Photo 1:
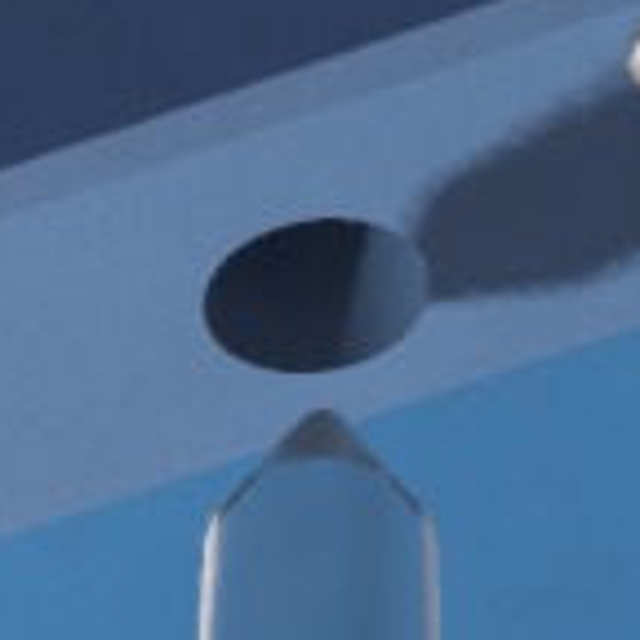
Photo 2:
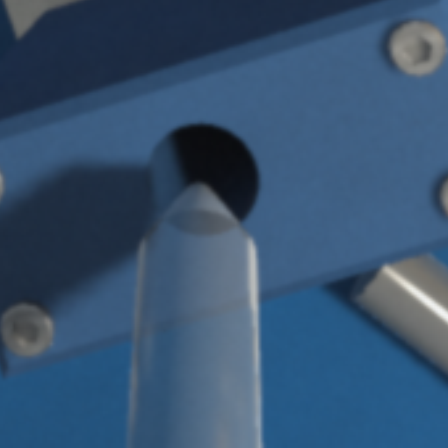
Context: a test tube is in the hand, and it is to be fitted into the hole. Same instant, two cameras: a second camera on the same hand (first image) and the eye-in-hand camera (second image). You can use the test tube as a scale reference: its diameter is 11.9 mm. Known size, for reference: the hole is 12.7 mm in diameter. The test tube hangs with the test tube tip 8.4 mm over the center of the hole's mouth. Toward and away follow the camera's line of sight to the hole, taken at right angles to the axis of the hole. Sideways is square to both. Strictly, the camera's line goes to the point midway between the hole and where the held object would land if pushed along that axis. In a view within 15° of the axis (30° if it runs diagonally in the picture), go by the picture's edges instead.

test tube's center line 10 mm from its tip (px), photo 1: (321, 548)

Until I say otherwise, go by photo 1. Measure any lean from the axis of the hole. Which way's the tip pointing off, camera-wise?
Away from the camera.

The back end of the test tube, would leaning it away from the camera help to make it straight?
Yes
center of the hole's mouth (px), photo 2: (202, 179)
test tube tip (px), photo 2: (198, 195)
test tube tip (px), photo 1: (323, 433)

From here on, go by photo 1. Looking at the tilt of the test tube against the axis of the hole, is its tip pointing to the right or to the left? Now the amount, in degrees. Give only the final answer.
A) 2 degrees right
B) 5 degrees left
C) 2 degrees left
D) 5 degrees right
D

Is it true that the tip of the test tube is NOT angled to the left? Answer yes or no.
yes
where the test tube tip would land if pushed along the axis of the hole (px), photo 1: (305, 311)
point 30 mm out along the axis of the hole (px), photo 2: (160, 282)

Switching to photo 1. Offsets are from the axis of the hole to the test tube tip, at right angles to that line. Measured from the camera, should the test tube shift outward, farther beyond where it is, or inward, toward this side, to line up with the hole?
Inward

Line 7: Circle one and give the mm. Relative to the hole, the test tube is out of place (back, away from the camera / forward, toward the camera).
Back, away from the camera, 1.0 mm
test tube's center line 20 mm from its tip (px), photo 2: (196, 320)
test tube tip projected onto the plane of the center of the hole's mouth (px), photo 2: (208, 170)

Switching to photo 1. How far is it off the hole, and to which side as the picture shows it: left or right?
0.8 mm to the left
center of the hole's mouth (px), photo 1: (317, 297)
